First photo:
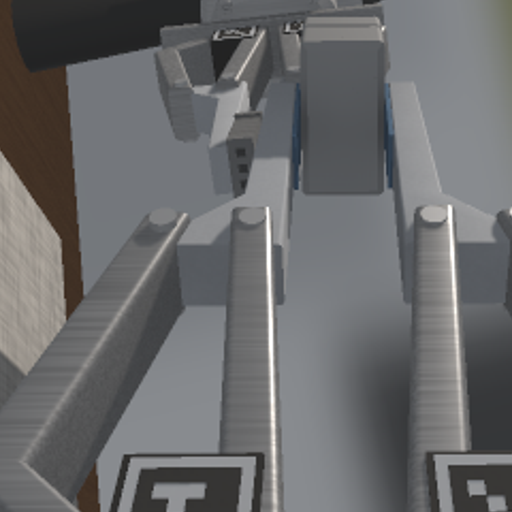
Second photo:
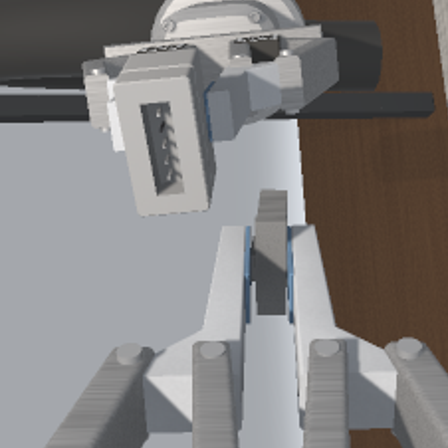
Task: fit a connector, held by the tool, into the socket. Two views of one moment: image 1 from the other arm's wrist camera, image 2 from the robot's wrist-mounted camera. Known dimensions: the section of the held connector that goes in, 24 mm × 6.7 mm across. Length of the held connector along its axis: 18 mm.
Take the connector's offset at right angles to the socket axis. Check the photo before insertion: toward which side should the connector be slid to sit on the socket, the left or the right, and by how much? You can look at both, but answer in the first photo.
The right, 20 mm
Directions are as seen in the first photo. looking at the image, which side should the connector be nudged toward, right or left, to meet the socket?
right
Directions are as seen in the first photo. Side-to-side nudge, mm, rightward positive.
20 mm
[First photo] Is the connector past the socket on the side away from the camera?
Yes
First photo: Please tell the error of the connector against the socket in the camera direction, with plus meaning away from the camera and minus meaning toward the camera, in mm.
+28 mm
